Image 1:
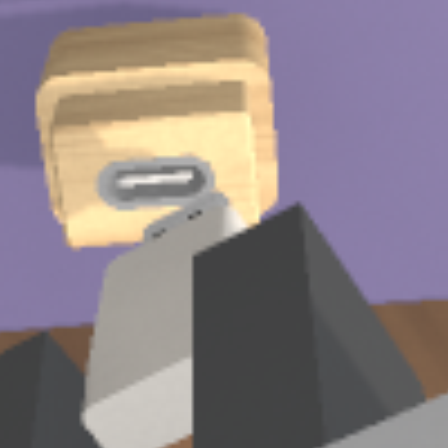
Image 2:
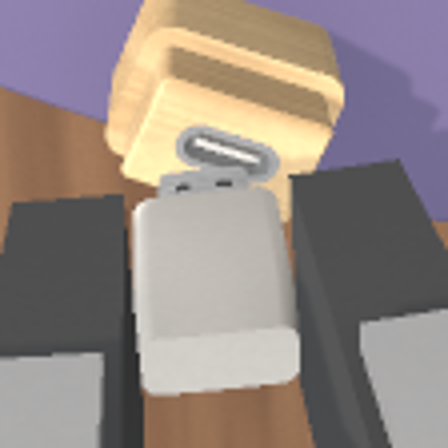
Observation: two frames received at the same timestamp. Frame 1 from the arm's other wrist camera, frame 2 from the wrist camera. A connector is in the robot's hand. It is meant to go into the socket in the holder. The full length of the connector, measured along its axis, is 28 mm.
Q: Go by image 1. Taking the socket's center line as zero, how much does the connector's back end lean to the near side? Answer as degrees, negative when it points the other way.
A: -1
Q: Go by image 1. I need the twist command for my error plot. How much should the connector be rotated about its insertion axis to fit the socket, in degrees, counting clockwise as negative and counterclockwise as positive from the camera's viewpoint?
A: -26°
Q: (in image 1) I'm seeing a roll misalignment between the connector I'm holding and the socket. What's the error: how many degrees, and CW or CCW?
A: 26° CCW
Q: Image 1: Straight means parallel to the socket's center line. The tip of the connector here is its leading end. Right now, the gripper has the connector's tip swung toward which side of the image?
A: Right
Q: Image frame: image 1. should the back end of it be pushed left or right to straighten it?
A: right
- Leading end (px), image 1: (186, 218)
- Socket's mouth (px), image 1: (155, 182)
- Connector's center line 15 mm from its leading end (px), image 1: (177, 309)
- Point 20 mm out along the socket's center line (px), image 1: (147, 292)
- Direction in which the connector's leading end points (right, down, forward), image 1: [0.08, -0.60, 0.80]
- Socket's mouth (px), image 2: (227, 155)
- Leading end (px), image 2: (202, 179)
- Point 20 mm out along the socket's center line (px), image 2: (233, 268)
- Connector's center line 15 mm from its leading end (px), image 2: (211, 268)
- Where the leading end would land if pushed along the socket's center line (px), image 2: (202, 144)
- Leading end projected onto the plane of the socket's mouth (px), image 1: (187, 183)
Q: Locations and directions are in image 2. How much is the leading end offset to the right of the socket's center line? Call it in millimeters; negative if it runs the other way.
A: -2.4
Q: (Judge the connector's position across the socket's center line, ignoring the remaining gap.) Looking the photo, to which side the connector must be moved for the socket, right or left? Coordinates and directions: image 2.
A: Right
